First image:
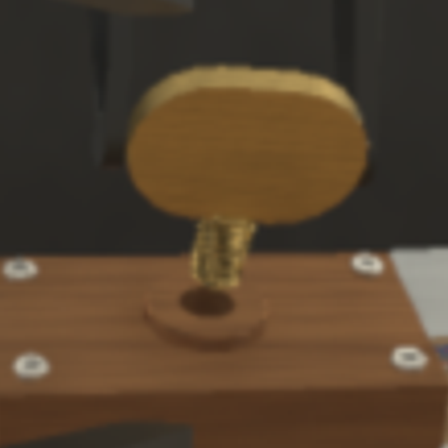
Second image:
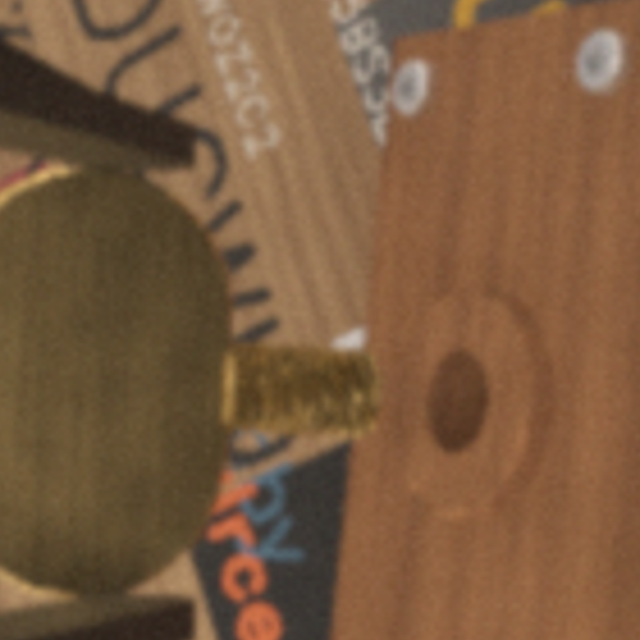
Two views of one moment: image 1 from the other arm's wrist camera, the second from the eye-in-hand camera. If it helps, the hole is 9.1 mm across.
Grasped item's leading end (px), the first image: (215,273)
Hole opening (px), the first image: (207,302)
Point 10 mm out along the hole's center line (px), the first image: (211,247)
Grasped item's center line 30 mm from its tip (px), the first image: (252,122)
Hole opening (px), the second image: (456,400)
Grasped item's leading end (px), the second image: (366,393)
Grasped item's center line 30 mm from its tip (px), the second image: (28,378)
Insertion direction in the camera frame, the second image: [0.89, 0.16, 0.43]
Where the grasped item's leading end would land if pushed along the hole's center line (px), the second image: (435,402)
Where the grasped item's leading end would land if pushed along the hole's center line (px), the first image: (211,313)
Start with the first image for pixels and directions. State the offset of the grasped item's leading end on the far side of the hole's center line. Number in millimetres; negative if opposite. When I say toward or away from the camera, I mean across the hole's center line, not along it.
-2.9
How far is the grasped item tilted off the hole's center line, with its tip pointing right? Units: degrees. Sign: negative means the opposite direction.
-7
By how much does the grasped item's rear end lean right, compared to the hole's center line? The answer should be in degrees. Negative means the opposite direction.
7
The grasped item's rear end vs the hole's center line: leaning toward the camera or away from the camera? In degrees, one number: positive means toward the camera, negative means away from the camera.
11
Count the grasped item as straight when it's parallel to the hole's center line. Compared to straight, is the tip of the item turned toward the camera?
No
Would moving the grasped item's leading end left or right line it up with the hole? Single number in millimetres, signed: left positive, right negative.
0.9
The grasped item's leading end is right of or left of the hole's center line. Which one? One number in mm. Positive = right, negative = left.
0.9
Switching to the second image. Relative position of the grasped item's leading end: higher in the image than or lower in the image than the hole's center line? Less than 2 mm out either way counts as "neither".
neither
